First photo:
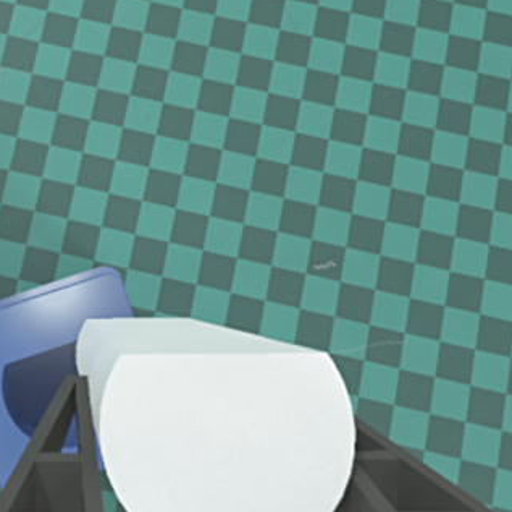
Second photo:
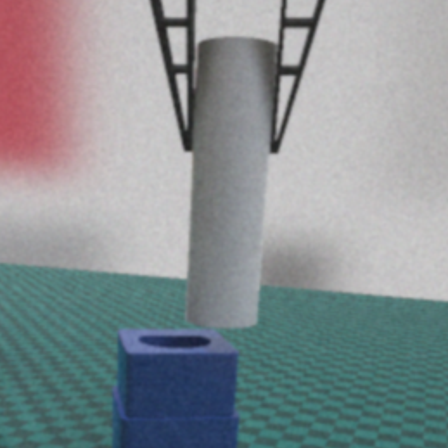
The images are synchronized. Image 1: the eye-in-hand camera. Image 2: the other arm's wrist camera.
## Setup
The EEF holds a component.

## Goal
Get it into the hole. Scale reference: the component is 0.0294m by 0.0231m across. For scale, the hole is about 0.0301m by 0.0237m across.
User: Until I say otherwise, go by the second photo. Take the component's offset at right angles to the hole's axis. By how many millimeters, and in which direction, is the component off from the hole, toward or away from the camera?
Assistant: 6 mm away from the camera

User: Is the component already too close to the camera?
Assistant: No

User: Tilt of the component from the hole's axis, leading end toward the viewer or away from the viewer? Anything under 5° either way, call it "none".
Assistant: none

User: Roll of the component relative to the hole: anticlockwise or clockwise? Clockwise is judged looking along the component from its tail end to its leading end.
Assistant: clockwise

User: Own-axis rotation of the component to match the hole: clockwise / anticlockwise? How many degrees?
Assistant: anticlockwise, 18°

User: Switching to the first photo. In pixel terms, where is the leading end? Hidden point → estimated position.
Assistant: (138, 355)

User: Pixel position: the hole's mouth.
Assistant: (62, 383)

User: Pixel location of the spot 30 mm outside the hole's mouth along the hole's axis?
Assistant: (64, 400)

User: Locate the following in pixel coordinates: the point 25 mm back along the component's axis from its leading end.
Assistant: (150, 365)

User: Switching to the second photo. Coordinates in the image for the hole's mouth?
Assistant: (174, 340)

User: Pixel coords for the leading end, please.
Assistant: (220, 320)

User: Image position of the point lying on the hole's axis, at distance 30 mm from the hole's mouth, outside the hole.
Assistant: (177, 265)

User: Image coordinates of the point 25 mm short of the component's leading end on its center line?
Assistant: (224, 259)

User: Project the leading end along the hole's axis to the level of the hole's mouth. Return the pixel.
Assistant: (219, 339)

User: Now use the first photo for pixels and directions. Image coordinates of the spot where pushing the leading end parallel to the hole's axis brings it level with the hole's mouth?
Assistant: (135, 352)

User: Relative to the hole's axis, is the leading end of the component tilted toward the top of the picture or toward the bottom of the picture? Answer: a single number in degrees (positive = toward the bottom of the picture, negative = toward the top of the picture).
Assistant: 0
